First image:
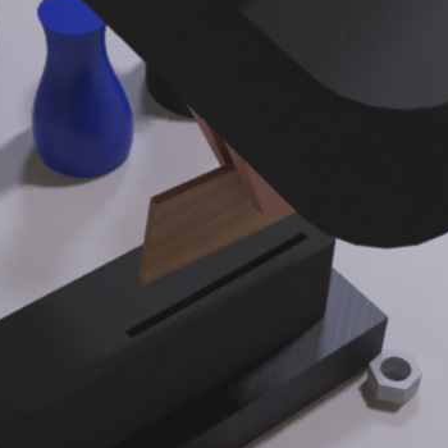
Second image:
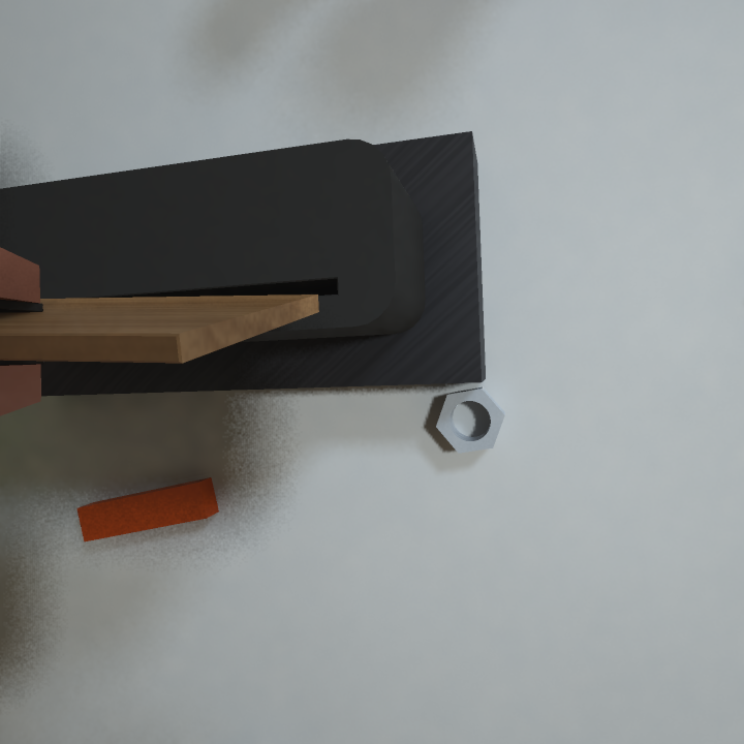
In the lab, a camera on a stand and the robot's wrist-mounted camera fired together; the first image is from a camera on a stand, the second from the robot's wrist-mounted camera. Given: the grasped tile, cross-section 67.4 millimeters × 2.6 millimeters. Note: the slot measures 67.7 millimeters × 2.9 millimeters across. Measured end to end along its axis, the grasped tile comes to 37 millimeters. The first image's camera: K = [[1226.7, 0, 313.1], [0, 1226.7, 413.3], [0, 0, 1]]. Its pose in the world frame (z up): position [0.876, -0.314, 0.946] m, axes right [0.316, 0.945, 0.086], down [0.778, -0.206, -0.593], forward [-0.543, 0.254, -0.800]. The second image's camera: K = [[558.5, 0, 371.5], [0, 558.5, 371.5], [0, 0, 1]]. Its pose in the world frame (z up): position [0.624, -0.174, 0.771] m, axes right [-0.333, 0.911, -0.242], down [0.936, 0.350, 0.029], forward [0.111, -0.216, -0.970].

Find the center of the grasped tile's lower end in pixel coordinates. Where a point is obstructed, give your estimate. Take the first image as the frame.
(239, 235)
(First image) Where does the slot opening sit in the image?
(220, 282)
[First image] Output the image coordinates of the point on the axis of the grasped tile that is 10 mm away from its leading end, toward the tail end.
(245, 214)
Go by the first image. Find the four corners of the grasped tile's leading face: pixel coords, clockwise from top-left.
(138, 278), (327, 188), (332, 195), (144, 285)
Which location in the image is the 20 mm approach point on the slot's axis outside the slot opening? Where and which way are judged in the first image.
(222, 235)
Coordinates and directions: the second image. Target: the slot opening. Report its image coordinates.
(175, 298)
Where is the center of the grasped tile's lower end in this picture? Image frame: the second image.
(122, 305)
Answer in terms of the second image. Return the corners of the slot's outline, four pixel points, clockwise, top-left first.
(36, 302), (336, 278), (337, 294), (36, 316)
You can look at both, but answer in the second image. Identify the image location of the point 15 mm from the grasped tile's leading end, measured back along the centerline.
(51, 317)
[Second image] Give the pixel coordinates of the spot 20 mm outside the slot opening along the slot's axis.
(105, 286)
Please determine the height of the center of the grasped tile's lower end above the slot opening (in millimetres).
21
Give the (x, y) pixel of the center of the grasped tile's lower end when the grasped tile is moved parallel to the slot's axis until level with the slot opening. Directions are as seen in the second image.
(193, 314)
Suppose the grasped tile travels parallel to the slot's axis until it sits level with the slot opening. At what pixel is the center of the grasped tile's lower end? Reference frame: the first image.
(236, 284)
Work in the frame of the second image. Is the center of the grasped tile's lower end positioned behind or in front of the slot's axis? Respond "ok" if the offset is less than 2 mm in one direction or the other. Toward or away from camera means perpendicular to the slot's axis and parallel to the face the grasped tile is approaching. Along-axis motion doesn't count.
in front
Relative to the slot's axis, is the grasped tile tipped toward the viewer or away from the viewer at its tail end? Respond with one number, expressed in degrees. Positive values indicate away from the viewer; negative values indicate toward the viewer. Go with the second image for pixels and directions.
-2
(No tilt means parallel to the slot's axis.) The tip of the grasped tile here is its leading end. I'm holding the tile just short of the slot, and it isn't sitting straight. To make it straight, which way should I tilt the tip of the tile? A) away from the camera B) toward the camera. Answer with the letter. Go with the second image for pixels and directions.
B
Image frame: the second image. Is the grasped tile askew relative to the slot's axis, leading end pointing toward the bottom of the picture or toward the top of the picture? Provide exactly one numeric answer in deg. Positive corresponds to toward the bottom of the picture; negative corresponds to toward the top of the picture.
-11
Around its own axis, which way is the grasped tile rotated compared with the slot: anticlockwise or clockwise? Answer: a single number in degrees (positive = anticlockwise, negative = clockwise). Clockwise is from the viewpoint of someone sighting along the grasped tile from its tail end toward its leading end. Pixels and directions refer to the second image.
-3
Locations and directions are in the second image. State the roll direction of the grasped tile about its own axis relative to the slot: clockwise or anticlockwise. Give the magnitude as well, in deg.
3° clockwise
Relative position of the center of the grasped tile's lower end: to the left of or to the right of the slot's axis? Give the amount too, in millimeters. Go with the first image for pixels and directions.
5 mm right
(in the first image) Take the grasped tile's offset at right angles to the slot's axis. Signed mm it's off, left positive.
-5 mm
